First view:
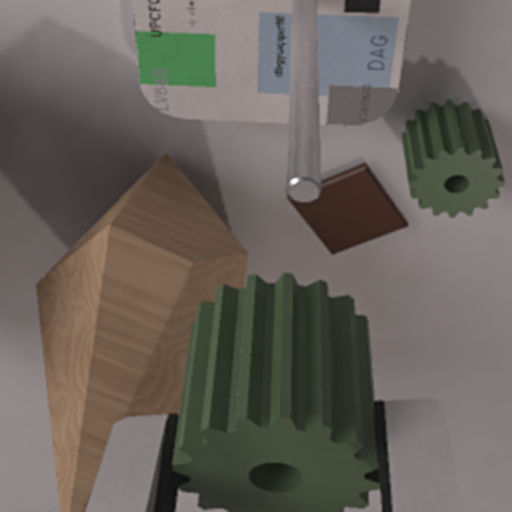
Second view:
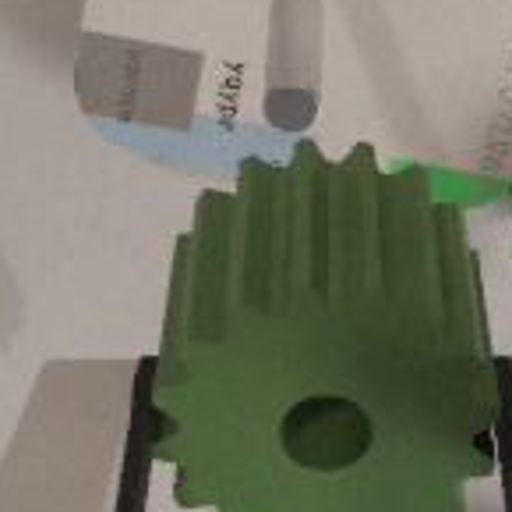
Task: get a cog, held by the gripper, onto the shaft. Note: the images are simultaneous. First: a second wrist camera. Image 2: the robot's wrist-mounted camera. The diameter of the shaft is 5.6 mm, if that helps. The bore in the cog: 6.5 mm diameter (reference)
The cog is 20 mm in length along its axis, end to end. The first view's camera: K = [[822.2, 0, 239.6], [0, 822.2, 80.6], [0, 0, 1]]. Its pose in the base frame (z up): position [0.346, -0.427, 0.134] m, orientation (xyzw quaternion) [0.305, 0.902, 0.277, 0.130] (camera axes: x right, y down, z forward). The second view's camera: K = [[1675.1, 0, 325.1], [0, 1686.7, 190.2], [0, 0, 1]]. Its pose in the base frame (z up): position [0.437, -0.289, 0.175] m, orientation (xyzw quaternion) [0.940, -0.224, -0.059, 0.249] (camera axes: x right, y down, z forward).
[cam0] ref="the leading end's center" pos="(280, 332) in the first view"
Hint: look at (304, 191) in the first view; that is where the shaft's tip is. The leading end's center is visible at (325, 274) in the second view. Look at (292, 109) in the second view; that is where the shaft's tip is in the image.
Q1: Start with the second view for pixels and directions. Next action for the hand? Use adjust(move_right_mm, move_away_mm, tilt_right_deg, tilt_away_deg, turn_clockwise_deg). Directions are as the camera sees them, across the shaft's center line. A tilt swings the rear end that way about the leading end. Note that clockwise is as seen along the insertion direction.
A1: adjust(-3.2, -0.3, 0, 0, 0)
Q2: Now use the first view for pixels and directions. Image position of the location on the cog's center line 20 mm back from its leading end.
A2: (276, 474)
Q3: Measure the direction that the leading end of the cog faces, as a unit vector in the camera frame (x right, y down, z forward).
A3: [0.06, -0.58, 0.81]
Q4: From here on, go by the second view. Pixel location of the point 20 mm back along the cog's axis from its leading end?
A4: (325, 430)
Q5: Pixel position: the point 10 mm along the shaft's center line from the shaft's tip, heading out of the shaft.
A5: (290, 160)
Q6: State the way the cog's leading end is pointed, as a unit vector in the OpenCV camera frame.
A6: [0.00, -0.49, 0.87]
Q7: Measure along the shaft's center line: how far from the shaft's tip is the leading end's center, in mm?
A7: 28.1 mm
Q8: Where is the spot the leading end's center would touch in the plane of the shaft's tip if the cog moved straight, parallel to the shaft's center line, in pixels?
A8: (325, 113)
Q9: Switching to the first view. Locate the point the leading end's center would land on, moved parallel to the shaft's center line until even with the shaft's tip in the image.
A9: (284, 191)
